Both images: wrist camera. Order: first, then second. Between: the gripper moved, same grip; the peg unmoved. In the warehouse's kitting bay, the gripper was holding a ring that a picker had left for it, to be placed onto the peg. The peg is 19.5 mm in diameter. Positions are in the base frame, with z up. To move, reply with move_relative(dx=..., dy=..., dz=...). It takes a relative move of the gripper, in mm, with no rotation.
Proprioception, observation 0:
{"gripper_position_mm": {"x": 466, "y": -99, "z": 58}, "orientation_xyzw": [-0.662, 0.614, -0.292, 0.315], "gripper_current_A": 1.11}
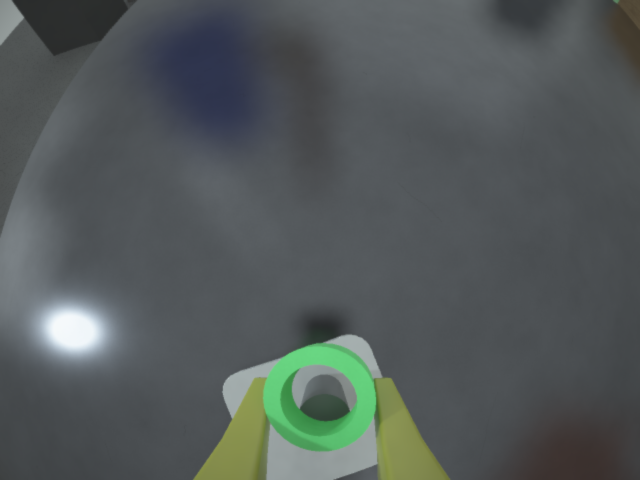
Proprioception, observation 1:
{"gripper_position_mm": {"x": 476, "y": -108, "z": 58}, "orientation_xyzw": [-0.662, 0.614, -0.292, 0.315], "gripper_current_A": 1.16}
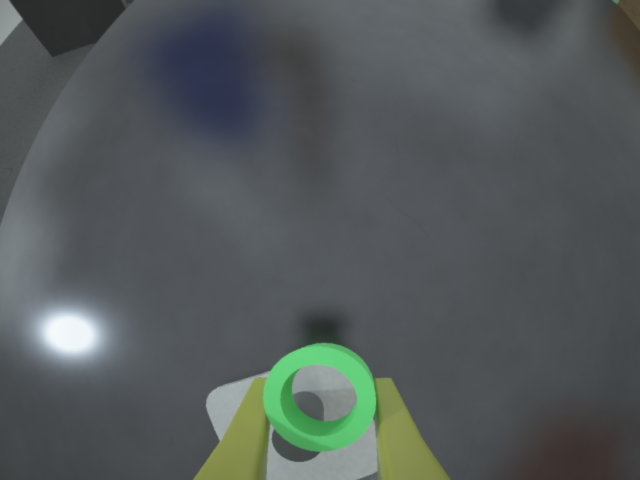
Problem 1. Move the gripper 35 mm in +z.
move_relative(dx=0, dy=0, dz=35)
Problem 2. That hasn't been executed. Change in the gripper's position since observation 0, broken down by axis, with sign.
{"x": 10, "y": -9, "z": 0}
